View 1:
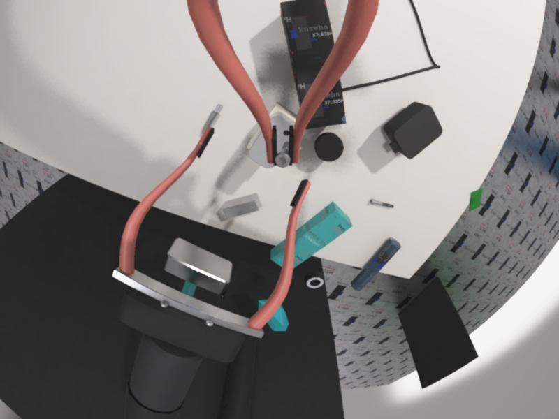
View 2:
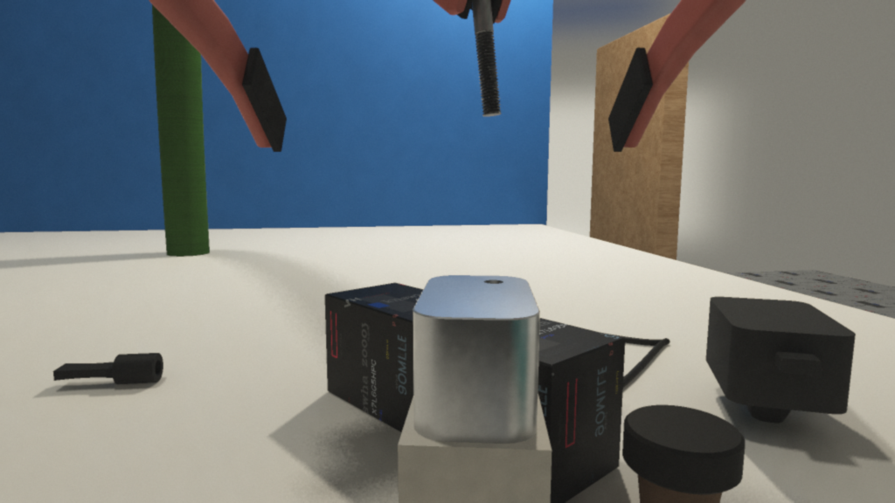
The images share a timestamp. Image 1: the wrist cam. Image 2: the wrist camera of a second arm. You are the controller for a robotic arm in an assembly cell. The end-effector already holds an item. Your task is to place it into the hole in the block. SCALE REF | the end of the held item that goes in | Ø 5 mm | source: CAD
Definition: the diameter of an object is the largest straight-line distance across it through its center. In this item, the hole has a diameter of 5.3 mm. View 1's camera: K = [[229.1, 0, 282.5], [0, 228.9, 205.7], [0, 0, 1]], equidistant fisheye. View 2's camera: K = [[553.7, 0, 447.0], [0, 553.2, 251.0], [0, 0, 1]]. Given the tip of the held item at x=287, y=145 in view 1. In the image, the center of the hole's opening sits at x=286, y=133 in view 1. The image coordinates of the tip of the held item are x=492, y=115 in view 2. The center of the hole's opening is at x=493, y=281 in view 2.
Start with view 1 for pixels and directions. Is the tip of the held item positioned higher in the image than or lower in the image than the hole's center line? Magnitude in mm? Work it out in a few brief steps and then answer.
Tip at x=287, y=145, hole at x=286, y=133
Gap along the axis ≈ 43.6 mm
Pushed straight in, it lands at x=286, y=130
Its miss has a component of 2.2 px toward the top of the picture
Scale that way ≈ 1.13 px/mm
Offset = 2.2 / 1.13 = 1.9 mm
Answer: 1.9 mm higher

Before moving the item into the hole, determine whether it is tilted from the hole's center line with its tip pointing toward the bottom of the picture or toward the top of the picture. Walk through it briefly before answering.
Tip at x=287, y=145
30 mm back along its center line: x=283, y=156
If it were straight, that would be at x=288, y=160
The difference has a component of 3.8 px toward the top of the picture
At about 1.71 px/mm, that's 3.8 / 1.71 = 2.2 mm
Its rear end leans asin(2.2 / 30) = 4° that way, so its tip points toward the bottom of the picture
Answer: Down

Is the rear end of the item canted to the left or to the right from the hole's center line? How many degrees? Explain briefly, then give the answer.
Tip at x=287, y=145
30 mm back along its center line: x=283, y=156
If it were straight, that would be at x=288, y=160
The difference has a component of 4.6 px to the left
At about 1.83 px/mm, that's 4.6 / 1.83 = 2.5 mm
Its rear end leans asin(2.5 / 30) = 5° that way, so its tip points to the right
Answer: 5° left

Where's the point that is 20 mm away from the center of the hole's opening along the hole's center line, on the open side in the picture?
x=286, y=138

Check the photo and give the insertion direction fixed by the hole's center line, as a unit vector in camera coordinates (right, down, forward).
[0.00, -0.52, 0.85]

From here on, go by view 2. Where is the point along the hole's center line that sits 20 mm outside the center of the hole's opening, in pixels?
x=494, y=206

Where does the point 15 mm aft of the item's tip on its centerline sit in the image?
x=486, y=55

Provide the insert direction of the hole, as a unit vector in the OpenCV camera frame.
[0.00, 0.99, 0.14]

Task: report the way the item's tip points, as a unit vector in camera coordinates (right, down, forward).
[0.11, 0.99, 0.12]

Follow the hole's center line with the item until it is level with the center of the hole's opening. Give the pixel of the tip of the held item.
x=489, y=280

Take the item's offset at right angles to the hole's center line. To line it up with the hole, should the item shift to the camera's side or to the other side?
the camera's side

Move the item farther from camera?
No
